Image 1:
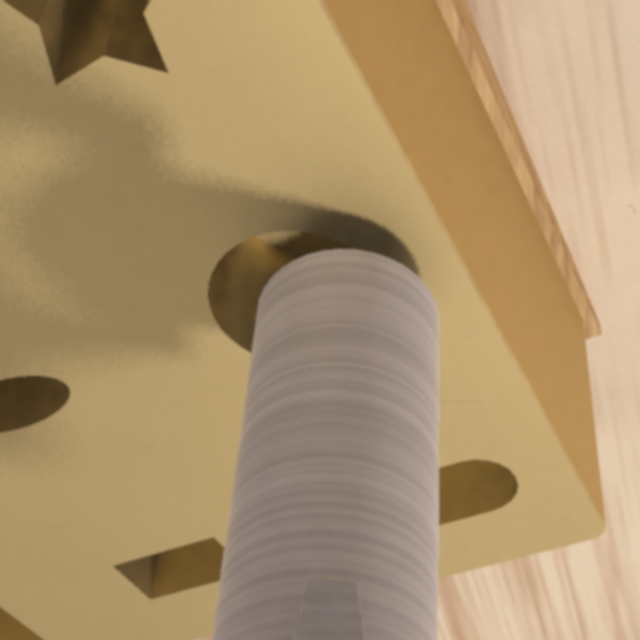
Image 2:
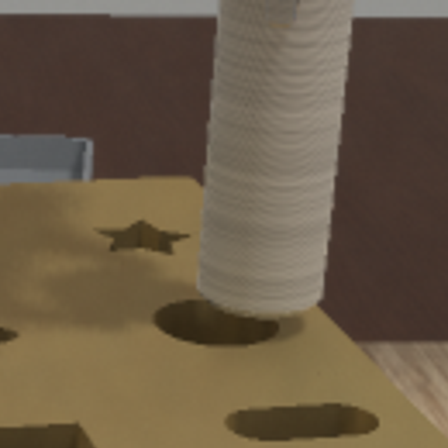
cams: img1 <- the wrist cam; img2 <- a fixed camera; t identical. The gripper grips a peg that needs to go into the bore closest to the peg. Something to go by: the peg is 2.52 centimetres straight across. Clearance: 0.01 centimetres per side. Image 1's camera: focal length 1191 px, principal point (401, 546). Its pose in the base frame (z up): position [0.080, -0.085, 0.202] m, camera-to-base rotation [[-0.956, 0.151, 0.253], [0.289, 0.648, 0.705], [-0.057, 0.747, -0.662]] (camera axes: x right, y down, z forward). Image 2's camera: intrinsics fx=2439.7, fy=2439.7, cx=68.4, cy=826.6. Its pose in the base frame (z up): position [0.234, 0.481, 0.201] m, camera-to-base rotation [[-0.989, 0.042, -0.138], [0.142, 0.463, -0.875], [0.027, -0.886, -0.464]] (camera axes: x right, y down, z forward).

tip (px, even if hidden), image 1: (349, 312)
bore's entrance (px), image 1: (296, 302)
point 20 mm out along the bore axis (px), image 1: (286, 404)
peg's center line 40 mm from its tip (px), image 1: (332, 540)
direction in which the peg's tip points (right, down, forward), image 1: [0.02, -0.80, 0.60]
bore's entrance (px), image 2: (215, 322)
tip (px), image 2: (258, 298)
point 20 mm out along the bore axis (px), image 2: (224, 226)
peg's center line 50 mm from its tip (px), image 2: (282, 46)
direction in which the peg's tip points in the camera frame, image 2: [-0.05, 0.84, 0.54]
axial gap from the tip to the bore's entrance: 0.49 cm
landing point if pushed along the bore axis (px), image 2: (255, 322)
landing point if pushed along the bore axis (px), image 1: (350, 288)
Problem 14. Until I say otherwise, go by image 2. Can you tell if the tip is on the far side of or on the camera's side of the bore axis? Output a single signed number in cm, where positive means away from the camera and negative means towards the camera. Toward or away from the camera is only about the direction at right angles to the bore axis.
0.22
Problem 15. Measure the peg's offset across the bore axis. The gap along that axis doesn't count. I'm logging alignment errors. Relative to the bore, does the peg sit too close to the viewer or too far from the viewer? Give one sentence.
It sits too far from the viewer.
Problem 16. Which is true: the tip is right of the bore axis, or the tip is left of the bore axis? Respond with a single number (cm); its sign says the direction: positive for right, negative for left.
0.80
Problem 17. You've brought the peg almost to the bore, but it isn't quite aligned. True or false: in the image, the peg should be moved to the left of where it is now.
True
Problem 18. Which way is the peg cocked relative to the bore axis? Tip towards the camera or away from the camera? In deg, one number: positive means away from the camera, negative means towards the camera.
0
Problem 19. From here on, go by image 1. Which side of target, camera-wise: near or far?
Near.
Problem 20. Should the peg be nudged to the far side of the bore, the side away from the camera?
Yes
